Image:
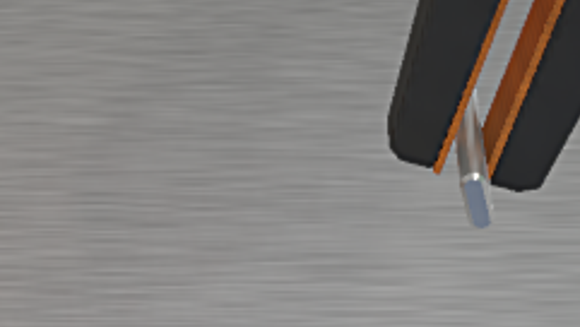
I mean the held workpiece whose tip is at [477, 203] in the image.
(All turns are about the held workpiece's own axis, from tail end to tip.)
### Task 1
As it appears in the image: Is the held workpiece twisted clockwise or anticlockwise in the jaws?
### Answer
anticlockwise
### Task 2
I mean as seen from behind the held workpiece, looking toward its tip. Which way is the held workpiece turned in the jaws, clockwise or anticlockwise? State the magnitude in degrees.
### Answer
clockwise, 30 deg
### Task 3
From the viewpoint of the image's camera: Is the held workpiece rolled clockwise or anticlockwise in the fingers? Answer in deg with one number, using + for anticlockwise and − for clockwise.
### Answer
+30
